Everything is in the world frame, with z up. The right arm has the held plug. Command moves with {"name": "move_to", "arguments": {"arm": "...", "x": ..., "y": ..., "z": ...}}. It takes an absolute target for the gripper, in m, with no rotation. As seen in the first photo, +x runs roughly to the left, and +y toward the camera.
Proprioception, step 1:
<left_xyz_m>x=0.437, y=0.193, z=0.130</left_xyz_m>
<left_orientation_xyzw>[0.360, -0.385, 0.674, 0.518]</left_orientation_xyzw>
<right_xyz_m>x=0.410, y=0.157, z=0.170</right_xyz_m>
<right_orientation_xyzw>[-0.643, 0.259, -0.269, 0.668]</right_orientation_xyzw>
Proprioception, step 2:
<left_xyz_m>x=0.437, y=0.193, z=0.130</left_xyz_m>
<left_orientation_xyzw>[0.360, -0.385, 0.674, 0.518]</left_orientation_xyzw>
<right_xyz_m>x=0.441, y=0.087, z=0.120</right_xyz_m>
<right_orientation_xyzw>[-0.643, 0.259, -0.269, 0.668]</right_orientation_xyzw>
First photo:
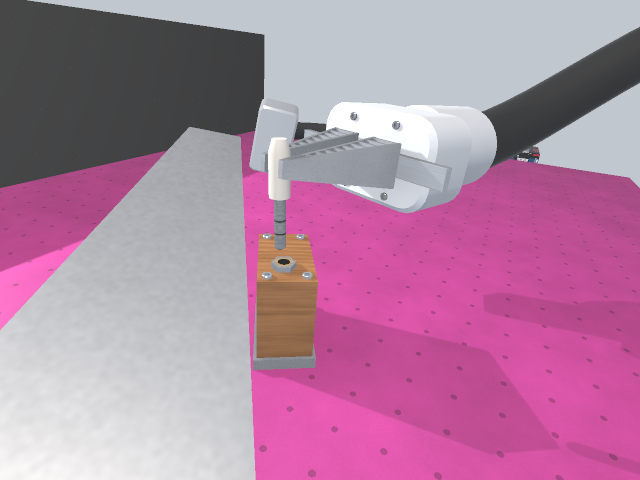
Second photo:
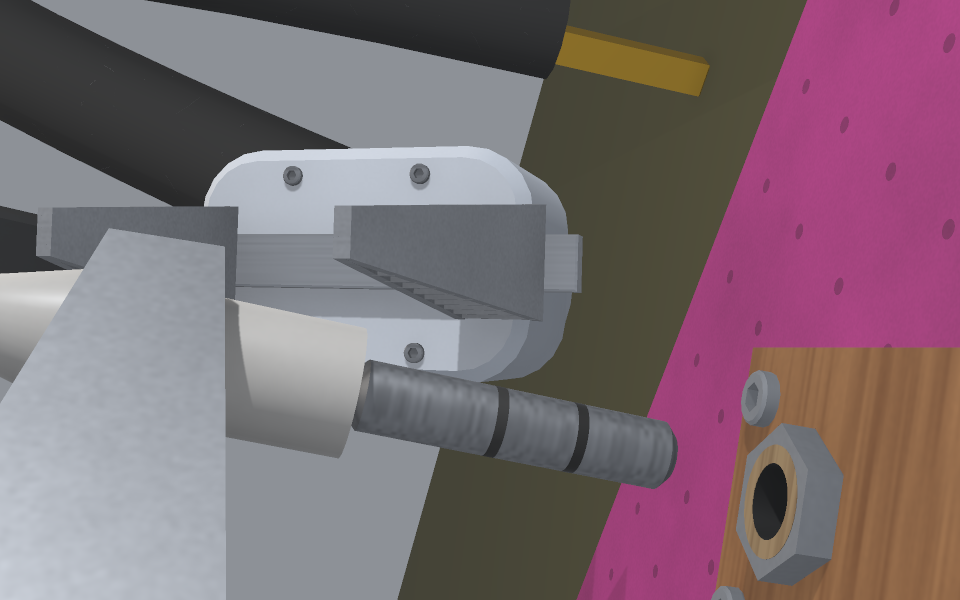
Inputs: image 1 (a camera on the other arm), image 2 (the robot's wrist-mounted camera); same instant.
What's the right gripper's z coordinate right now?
0.120 m

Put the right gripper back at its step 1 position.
{"name": "move_to", "arguments": {"arm": "right", "x": 0.410, "y": 0.157, "z": 0.170}}

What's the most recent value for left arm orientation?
[0.360, -0.385, 0.674, 0.518]

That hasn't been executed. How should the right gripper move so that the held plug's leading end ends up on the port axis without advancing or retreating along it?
{"name": "move_to", "arguments": {"arm": "right", "x": 0.439, "y": 0.085, "z": 0.120}}
